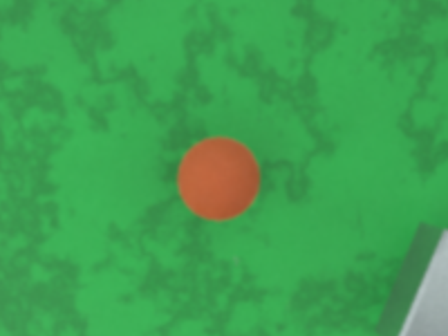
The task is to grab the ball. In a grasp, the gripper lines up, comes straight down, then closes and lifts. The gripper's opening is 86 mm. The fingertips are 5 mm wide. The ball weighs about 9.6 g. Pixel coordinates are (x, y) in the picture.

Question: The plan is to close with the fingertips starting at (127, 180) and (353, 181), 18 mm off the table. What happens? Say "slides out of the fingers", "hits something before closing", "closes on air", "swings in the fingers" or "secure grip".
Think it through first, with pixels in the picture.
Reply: Way in: clear.
The fingers overlap it by 13 mm from their tips.
Width at the pads: 30 mm
Once gripped, the pads press on it about 10° from head-on.
Weight: about 9.6 g
Center of mass: (218, 179), 1 mm horizontally from the middle of where it's gripped
The pads can hold that.
Answer: secure grip
